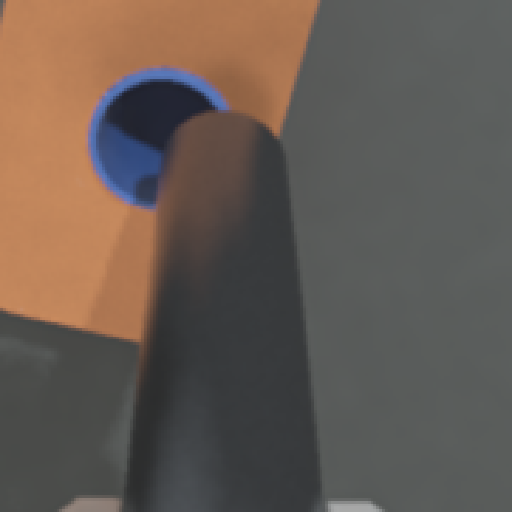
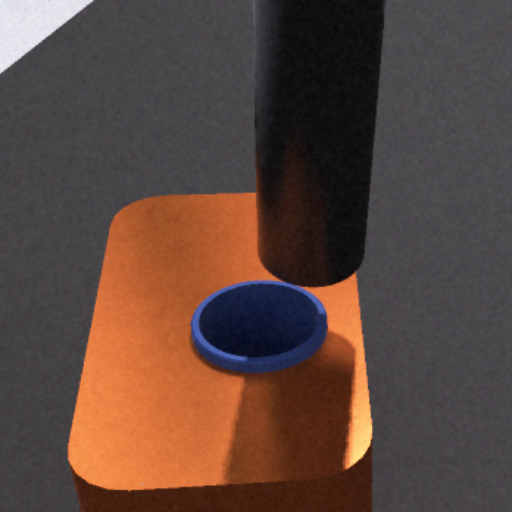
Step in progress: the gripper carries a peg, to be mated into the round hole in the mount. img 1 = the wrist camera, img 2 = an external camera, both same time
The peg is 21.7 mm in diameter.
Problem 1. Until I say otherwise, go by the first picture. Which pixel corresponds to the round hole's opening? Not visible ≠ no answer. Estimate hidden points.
(161, 142)
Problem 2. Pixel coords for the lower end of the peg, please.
(223, 167)
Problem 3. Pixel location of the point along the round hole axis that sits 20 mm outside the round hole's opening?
(153, 175)
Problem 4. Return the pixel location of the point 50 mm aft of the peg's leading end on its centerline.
(223, 354)
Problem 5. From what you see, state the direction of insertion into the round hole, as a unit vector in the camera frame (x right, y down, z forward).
[0.01, -0.50, 0.87]
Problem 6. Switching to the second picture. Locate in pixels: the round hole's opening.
(259, 318)
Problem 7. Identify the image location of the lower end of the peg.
(311, 248)
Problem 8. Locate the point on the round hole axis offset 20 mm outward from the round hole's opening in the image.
(252, 239)
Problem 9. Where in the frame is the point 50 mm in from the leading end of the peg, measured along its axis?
(318, 38)
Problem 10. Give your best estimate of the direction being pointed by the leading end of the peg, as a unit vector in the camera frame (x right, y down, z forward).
[-0.12, 0.64, 0.76]
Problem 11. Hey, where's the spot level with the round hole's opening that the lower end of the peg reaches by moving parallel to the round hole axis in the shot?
(313, 308)
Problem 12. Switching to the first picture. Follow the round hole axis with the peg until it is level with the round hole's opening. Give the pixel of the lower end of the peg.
(224, 142)
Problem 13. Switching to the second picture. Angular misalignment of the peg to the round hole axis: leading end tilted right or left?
left
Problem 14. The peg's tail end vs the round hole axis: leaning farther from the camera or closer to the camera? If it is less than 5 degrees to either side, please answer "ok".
closer
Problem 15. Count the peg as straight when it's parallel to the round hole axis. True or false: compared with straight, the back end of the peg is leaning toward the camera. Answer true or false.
true
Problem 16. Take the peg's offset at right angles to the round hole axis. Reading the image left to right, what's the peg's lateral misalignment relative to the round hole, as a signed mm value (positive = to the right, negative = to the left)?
+11.4 mm
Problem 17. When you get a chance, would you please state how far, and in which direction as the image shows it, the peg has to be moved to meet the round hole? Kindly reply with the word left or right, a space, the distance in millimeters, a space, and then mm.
left 11.4 mm
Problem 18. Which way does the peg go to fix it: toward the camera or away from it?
Toward the camera, 2.7 mm.
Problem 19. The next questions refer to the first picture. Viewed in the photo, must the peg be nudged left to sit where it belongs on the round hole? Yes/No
Yes
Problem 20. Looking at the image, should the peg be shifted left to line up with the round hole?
Yes
